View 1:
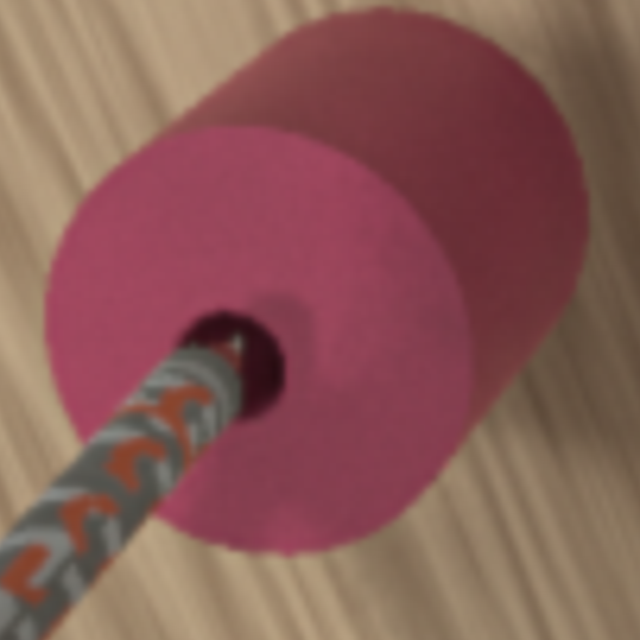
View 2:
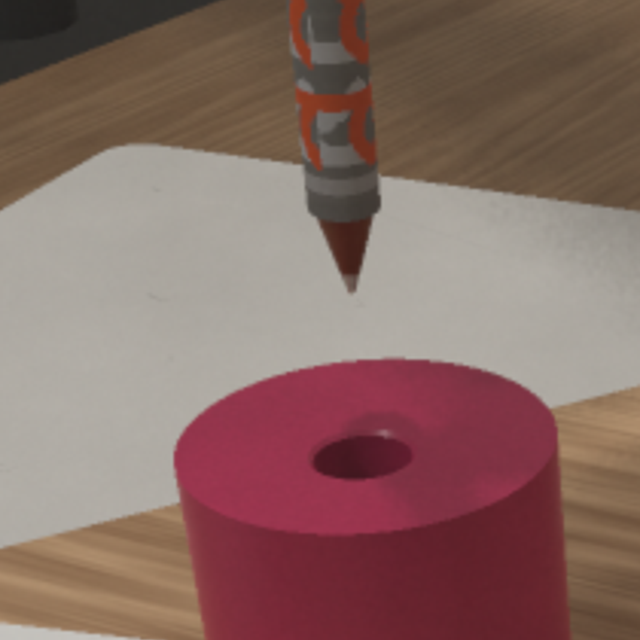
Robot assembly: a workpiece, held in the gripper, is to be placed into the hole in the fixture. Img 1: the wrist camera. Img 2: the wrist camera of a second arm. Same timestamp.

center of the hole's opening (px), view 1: (229, 368)
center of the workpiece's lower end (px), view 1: (237, 343)
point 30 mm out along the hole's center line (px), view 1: (104, 494)
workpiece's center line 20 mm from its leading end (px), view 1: (152, 441)
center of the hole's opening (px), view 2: (362, 454)
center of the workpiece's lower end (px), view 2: (352, 292)
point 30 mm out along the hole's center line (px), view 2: (328, 176)
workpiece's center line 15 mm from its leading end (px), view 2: (339, 154)
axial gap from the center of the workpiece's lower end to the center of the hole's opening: 13.9 mm
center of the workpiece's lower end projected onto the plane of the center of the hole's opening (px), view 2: (366, 412)
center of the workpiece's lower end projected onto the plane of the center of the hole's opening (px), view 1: (291, 290)
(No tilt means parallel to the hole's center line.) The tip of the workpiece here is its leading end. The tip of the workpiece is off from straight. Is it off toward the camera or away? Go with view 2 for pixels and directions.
away
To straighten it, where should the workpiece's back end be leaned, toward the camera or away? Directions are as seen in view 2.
It should be leaned away from the camera.
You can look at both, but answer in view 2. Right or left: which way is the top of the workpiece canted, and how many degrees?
Right, 2 degrees
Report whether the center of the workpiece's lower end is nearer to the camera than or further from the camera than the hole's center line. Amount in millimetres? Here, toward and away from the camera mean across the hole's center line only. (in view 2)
9.6 mm further
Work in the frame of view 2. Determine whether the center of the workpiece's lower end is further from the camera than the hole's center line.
yes
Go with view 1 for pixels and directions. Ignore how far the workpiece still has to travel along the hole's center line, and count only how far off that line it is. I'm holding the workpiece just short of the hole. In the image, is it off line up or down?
up
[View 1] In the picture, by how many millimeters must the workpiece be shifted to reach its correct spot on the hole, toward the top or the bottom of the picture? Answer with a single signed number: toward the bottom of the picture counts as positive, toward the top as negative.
+8.1 mm
